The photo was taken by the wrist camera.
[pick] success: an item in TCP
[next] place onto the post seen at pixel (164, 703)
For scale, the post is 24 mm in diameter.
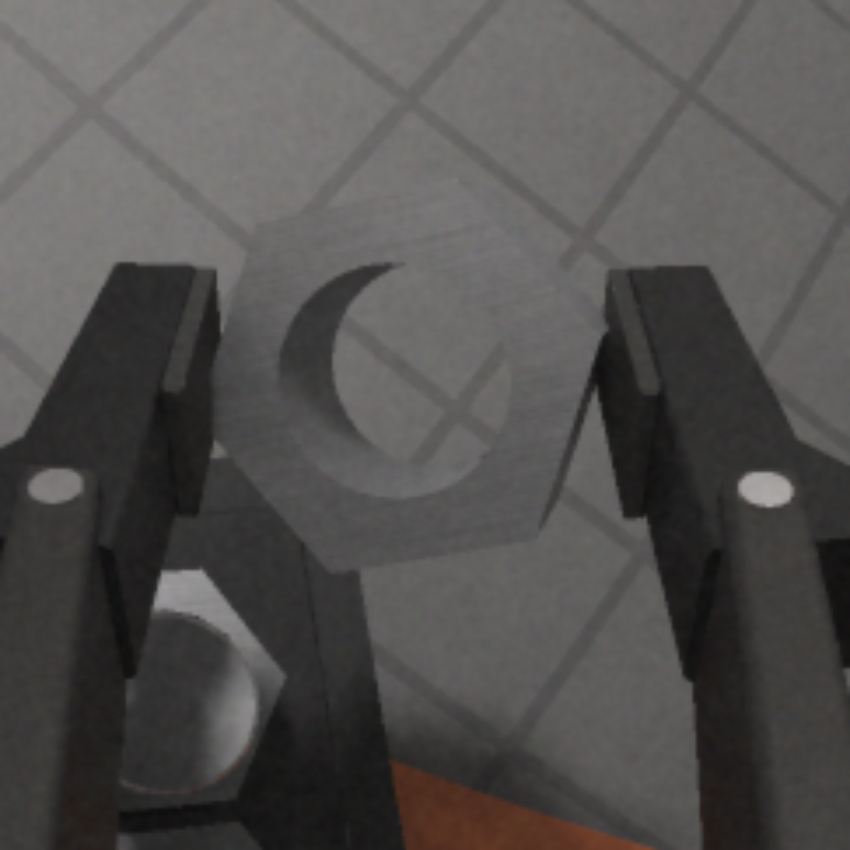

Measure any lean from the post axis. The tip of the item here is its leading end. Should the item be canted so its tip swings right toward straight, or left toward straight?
Left
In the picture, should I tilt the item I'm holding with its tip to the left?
Yes
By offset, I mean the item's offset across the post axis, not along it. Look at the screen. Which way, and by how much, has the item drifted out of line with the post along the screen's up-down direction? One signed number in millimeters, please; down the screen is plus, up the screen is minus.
-41.8 mm
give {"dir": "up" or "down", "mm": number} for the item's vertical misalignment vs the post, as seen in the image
{"dir": "up", "mm": 41.8}
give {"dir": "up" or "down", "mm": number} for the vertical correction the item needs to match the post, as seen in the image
{"dir": "down", "mm": 41.8}
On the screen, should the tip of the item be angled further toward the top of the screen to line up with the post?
No
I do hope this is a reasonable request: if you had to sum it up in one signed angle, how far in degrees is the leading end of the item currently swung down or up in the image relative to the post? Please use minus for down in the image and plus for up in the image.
+18°
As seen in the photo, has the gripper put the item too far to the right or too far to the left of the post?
It has put it too far to the right.
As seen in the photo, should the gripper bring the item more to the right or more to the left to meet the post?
It should bring it more to the left.
